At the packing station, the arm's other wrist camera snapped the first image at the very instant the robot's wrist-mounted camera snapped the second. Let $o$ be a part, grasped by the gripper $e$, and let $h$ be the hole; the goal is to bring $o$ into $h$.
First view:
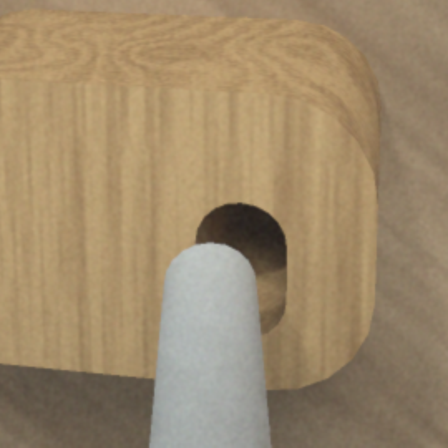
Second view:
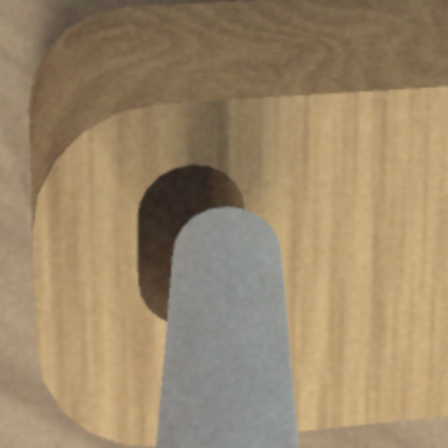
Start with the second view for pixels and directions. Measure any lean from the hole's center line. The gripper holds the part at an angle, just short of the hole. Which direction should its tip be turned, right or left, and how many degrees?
Left, 9 degrees

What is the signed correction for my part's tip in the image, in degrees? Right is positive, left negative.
-9°

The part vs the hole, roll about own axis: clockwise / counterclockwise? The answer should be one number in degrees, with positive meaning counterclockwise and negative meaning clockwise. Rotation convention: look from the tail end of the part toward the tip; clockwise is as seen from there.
0
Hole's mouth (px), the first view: (240, 271)
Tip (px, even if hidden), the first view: (210, 310)
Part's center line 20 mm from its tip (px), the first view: (210, 439)
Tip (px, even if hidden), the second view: (227, 285)
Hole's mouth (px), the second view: (191, 245)
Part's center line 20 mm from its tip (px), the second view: (227, 437)
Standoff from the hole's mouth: 0.0079 m
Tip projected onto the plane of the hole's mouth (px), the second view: (212, 242)
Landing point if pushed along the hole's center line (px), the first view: (222, 271)
